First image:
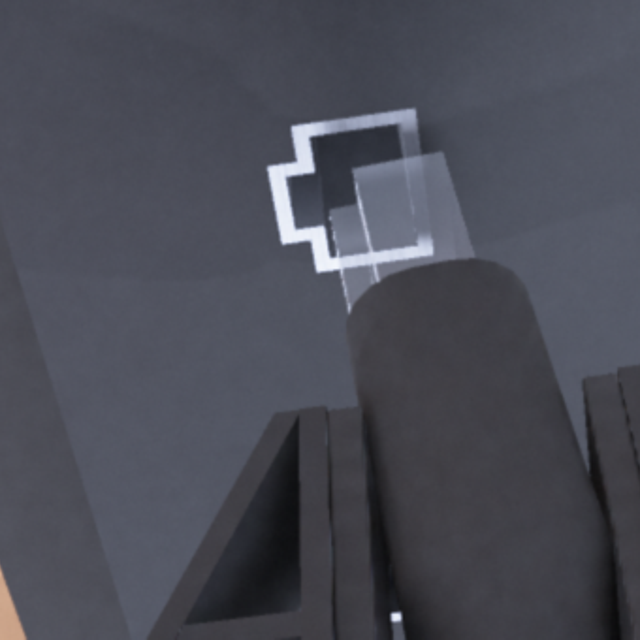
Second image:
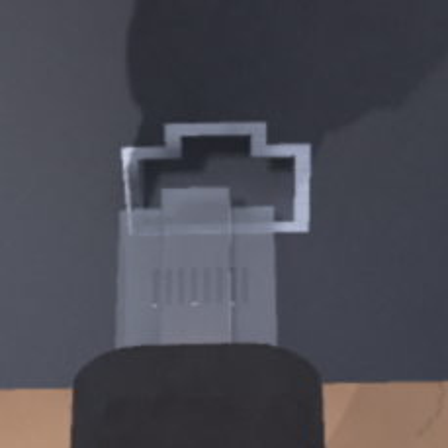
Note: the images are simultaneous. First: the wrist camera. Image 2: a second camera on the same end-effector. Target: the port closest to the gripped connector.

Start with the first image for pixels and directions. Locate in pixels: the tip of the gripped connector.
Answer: x=406, y=219
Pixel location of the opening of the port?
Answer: x=364, y=192
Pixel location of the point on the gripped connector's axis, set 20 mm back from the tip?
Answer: x=457, y=410
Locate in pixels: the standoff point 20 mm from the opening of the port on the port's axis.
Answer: x=391, y=382
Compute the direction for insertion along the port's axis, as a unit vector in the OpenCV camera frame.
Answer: [-0.11, -0.58, 0.81]
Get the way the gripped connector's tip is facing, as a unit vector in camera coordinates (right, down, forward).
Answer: [-0.17, -0.57, 0.81]
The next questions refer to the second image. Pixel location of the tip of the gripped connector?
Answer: x=198, y=235
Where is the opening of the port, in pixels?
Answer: x=217, y=190
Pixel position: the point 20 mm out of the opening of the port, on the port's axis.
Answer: x=218, y=392
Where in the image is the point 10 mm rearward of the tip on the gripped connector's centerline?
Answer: x=198, y=338
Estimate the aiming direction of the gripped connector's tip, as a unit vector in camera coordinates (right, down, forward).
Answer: [-0.01, -0.86, 0.52]
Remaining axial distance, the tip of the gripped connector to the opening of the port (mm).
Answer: 1.9 mm
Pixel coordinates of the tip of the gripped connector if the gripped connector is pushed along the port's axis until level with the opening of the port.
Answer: x=198, y=217
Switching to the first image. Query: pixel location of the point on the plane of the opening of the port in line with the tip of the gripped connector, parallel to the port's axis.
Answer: x=403, y=202
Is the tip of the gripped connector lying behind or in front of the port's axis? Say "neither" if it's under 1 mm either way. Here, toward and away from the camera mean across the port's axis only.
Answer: behind
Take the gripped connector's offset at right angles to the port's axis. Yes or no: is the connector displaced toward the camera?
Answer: No
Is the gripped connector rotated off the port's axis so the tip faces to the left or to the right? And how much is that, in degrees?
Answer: 3° left
